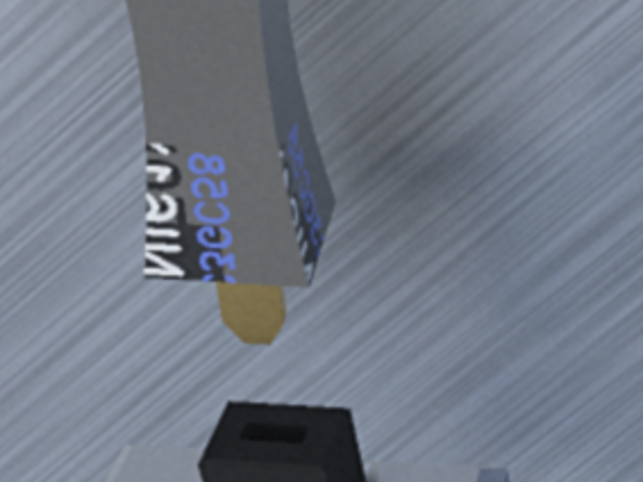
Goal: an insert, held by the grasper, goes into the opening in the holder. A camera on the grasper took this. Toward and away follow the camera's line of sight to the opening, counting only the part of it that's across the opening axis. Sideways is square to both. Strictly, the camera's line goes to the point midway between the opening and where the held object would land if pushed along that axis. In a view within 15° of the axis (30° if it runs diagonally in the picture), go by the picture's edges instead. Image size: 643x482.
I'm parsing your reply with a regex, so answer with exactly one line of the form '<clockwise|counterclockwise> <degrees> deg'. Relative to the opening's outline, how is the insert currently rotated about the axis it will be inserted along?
counterclockwise 5 deg

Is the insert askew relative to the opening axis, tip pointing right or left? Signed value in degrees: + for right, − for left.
-4

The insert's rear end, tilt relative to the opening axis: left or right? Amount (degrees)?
Right, 4 degrees

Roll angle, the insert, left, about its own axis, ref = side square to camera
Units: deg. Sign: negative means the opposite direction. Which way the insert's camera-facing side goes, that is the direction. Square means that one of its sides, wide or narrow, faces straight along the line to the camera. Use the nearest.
19

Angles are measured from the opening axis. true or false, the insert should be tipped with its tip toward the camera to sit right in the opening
true

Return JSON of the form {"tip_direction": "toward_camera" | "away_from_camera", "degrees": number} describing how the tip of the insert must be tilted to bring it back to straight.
{"tip_direction": "toward_camera", "degrees": 3}

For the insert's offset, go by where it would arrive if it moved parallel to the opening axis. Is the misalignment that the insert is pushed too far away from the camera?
Yes

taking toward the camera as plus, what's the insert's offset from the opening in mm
-1.0 mm
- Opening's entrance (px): (274, 432)
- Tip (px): (257, 341)
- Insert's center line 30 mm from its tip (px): (218, 60)
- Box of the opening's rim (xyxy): [238, 421, 310, 443]
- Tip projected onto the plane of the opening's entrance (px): (278, 423)
